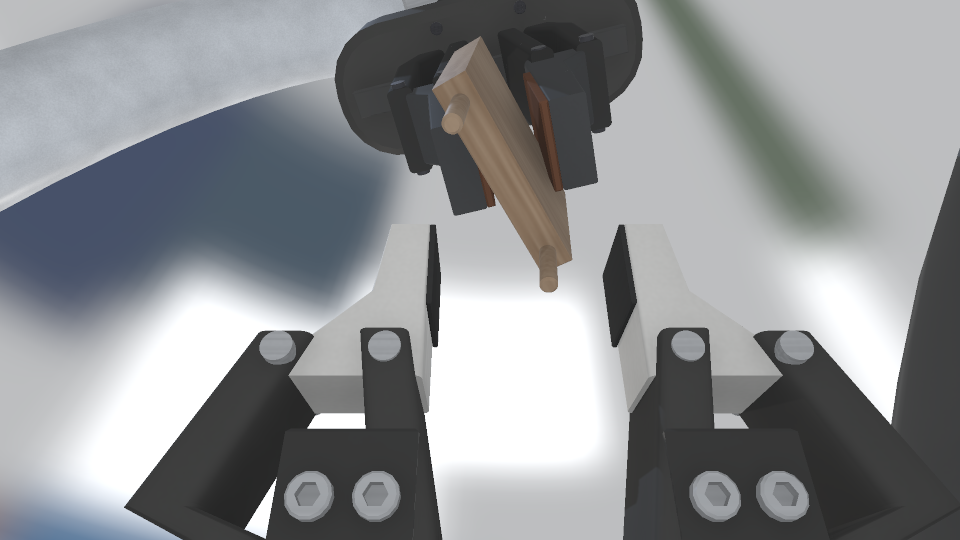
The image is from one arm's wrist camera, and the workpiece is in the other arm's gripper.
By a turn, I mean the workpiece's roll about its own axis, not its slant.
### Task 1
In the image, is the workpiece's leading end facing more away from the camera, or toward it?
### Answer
toward

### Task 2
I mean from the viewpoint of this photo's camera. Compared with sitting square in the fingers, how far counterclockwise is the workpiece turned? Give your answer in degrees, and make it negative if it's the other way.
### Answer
17

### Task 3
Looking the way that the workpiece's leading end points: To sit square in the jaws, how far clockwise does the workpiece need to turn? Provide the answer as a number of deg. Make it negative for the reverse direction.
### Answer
-17

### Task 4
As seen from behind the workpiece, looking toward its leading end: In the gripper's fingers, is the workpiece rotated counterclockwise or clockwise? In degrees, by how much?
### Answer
clockwise, 17°
